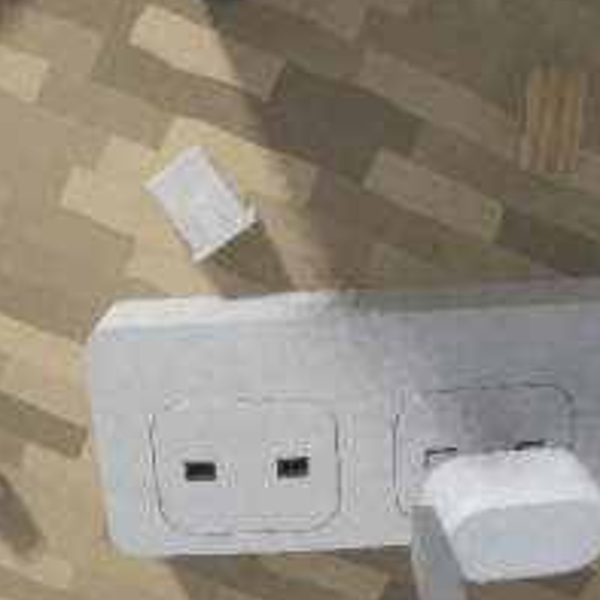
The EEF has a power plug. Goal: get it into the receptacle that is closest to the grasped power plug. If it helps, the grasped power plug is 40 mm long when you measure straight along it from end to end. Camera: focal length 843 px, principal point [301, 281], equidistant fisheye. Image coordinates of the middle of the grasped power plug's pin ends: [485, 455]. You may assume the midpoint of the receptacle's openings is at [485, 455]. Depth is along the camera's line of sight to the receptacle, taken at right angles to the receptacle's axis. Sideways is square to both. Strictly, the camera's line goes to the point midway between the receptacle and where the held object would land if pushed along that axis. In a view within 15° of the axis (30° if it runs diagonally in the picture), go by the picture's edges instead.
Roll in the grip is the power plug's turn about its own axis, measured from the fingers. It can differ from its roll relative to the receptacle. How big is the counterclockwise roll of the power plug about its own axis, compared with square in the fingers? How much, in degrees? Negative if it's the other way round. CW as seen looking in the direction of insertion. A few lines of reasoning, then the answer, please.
Across its leading end, its midline runs from [427, 460] to [541, 451]
Square in the fingers, that would run from [427, 460] to [541, 451]
So it's rolled about 0°
Answer: 0

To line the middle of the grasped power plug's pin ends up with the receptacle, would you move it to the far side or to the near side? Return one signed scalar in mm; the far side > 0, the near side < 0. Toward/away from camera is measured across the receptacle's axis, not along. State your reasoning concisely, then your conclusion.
Leading end at [485, 455], receptacle at [485, 455]
Gap along the axis ≈ 0.5 mm
Pushed straight in, it lands at [485, 455]
Its miss has a component of 0.2 px to the near side
Scale that way ≈ 3.62 px/mm
Offset = 0.2 / 3.62 = 0.1 mm
Answer: 0.1

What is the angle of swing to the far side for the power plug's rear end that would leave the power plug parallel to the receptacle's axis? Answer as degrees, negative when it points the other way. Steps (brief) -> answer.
If it were straight, the power plug would be seen about 28° from end-on
It's seen about 28° from end-on
Its rear end leans 28 - 28 = 0°
Answer: 0

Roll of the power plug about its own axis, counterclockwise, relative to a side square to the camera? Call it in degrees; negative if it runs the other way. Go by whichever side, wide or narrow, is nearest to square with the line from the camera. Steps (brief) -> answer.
Across its leading end, its midline runs from [427, 460] to [541, 451]
Square to the camera, that would run from [433, 483] to [537, 427]
So it's rolled about 27° clockwise
Answer: -27

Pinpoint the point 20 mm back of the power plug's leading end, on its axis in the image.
[505, 493]

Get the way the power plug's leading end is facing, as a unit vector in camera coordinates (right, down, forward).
[-0.02, -0.23, 0.97]
